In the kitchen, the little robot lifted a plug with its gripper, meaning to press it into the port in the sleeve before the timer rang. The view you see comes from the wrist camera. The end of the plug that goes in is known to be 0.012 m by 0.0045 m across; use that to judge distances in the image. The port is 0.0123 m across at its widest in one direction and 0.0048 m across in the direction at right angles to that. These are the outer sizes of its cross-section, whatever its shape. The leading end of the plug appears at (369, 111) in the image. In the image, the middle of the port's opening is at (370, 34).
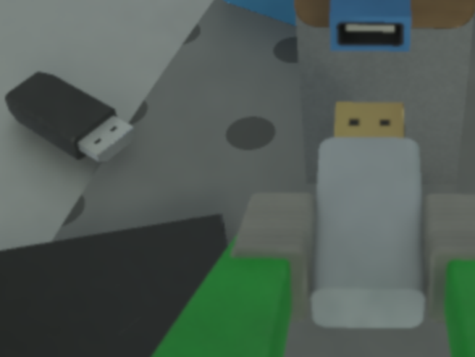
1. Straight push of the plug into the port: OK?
Yes. It's lined up and straight, so push it straight in.
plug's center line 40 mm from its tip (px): (368, 289)
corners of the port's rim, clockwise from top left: (339, 24), (401, 24), (400, 44), (339, 43)
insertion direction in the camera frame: [0.02, -0.75, 0.66]
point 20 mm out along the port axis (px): (370, 98)
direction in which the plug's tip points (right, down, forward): [0.02, -0.75, 0.66]
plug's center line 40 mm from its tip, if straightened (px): (368, 289)
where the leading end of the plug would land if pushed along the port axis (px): (370, 34)
